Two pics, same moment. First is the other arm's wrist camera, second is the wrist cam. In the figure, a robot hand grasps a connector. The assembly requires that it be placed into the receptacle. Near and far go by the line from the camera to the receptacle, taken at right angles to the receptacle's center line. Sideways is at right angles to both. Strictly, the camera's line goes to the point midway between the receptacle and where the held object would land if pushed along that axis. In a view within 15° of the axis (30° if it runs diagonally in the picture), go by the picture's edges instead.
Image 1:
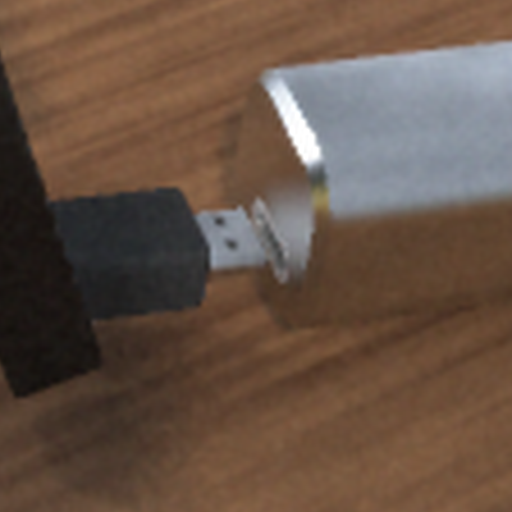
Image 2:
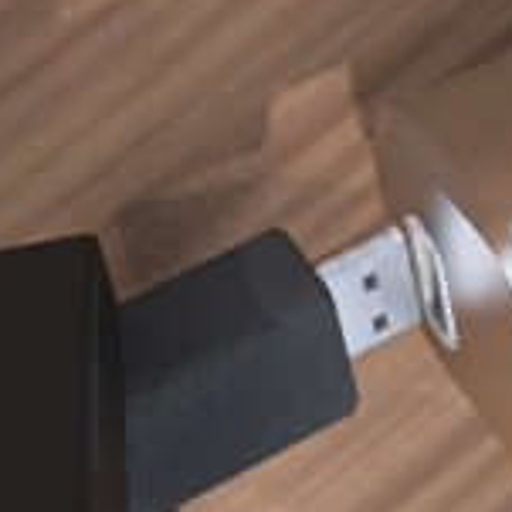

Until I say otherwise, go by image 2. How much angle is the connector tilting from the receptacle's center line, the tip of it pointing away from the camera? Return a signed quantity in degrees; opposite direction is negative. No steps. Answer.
0.6

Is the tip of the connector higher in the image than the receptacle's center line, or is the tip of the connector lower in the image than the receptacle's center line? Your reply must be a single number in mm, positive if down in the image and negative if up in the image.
-1.3

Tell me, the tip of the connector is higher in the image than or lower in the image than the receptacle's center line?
higher

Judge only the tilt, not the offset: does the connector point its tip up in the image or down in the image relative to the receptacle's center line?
up
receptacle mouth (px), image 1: (270, 240)
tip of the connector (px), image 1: (254, 238)
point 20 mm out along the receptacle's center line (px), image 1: (85, 265)
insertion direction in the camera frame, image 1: [0.96, -0.10, 0.25]
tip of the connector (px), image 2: (407, 270)
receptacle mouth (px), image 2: (431, 282)
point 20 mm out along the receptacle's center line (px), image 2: (171, 405)
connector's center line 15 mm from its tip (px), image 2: (216, 368)
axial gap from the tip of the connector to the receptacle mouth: 1.3 mm
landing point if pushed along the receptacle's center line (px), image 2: (423, 262)
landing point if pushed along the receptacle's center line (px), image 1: (266, 236)
